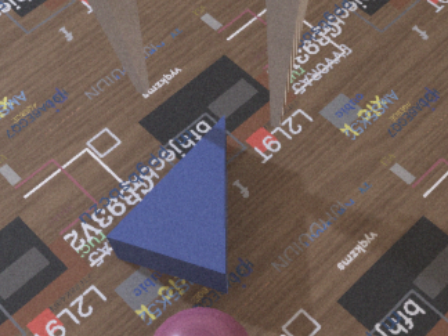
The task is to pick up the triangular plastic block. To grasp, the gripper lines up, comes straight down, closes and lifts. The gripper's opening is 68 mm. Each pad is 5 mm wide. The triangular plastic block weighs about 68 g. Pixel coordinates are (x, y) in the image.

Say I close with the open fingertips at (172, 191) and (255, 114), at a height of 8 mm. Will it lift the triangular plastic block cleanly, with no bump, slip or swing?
No
